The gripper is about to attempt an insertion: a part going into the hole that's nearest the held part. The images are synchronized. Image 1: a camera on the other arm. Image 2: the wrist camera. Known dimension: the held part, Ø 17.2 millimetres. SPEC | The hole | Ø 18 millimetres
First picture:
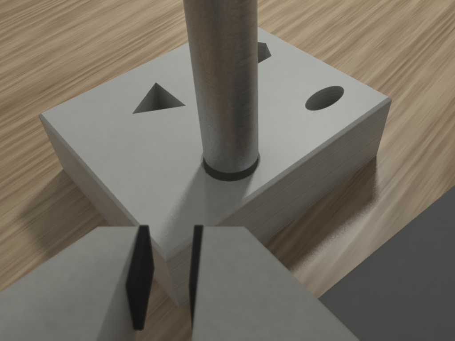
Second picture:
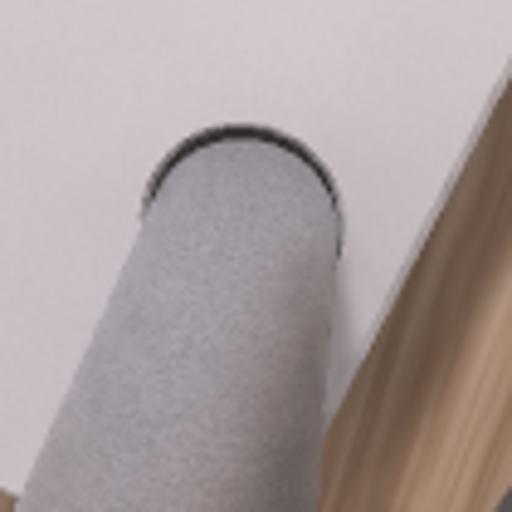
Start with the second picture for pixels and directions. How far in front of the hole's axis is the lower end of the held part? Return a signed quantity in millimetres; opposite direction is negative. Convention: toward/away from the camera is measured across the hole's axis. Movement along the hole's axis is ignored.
0.2
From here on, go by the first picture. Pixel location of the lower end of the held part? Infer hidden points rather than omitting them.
(231, 154)
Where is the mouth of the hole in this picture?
(230, 158)
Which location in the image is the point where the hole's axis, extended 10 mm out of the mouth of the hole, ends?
(228, 136)
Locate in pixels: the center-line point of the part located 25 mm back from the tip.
(226, 91)
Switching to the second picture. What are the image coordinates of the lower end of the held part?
(244, 228)
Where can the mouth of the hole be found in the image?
(242, 224)
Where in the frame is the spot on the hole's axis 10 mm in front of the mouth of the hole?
(233, 258)
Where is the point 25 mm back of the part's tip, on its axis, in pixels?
(218, 327)
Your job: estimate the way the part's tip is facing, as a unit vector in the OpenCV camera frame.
[0.03, -0.37, 0.93]
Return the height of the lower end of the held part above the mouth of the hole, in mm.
1.9 mm
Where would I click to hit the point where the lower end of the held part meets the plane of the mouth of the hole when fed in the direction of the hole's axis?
(245, 222)
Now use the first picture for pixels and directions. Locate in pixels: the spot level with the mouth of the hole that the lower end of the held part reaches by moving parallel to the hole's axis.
(231, 158)
